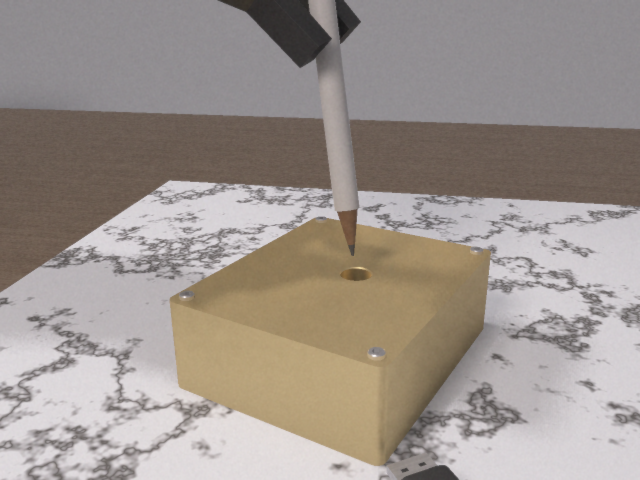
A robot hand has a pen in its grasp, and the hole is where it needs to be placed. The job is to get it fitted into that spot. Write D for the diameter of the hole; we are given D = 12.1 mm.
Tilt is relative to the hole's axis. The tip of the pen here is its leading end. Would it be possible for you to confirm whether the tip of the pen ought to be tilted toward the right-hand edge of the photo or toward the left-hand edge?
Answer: It ought to be tilted toward the left-hand edge.

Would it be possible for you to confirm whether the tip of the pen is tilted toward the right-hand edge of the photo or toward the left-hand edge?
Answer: It is tilted toward the right-hand edge.

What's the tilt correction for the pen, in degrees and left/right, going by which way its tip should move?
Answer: 8° left

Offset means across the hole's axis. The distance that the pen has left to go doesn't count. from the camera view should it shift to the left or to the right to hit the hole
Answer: to the right

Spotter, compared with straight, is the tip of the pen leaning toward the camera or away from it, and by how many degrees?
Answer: Toward the camera, 12°

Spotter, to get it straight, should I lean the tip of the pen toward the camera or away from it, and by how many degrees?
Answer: Away from the camera, 12°

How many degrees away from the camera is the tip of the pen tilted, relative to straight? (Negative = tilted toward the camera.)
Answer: -12°

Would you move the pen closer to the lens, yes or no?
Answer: No
